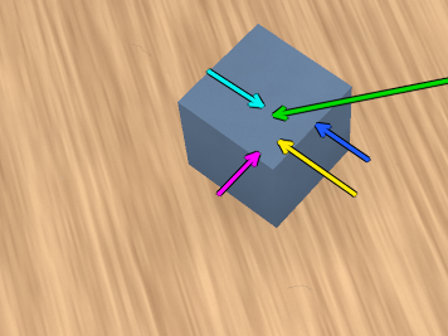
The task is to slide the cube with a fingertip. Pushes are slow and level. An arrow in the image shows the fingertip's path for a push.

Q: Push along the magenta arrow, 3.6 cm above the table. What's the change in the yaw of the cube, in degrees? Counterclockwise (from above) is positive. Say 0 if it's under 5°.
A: 8
